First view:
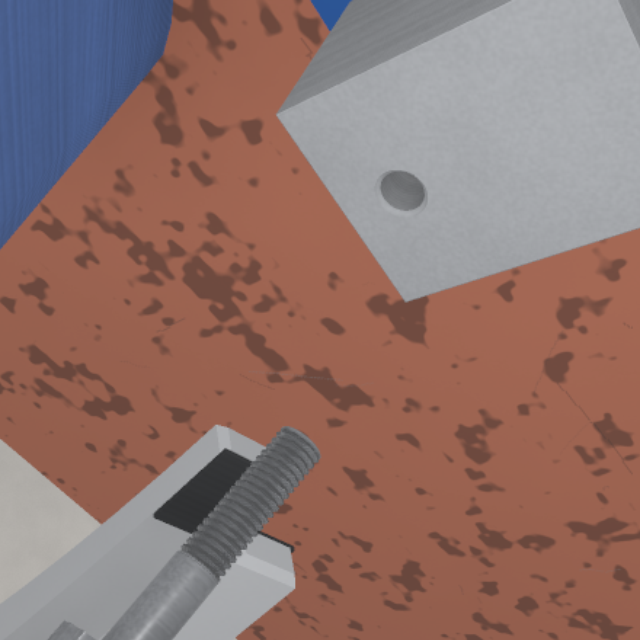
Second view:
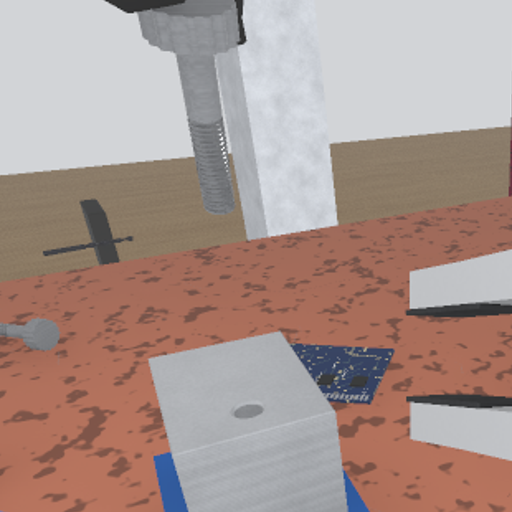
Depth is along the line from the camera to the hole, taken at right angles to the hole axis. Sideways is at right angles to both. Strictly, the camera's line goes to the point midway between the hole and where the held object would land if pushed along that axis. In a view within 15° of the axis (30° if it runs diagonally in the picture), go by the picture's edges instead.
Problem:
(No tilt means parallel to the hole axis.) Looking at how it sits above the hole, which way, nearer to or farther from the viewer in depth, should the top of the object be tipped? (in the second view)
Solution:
Away from the viewer
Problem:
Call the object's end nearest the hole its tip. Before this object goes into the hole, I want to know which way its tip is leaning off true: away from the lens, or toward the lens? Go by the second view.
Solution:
Away from the lens
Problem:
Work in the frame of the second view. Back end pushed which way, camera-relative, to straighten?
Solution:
Away from the camera.
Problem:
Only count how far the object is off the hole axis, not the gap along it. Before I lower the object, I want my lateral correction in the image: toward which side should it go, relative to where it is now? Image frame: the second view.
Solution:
The left.
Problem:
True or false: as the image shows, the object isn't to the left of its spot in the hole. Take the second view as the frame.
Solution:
True
